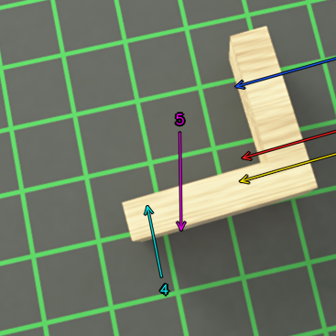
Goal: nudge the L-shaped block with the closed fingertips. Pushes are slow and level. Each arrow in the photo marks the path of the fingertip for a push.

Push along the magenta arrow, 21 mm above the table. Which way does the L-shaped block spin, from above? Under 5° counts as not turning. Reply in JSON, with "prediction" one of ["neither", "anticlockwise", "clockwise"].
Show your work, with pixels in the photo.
The push goes from [179, 132] to [181, 229].
In the photo, it goes mostly down.
The center of mass is at [238, 157].
The push's line passes left of the center of mass.
Pushing down, left of the center of mass, turns it counterclockwise.
Answer: {"prediction": "anticlockwise"}
